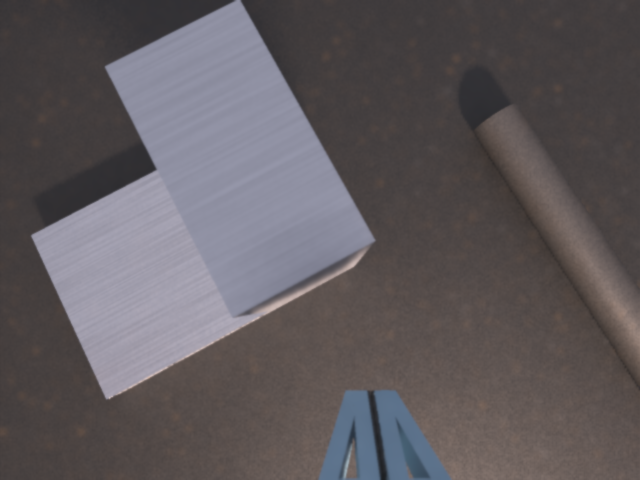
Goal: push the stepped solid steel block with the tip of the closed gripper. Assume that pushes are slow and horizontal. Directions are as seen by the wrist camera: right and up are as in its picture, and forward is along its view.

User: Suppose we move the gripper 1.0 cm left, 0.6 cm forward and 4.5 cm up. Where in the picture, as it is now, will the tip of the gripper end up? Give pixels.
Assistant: (328, 204)

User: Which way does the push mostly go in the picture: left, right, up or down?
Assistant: up

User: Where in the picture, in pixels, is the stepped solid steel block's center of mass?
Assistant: (232, 213)

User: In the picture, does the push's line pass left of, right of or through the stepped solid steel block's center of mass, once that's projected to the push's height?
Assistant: Right of it

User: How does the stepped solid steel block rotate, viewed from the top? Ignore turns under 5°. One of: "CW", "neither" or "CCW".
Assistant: CCW
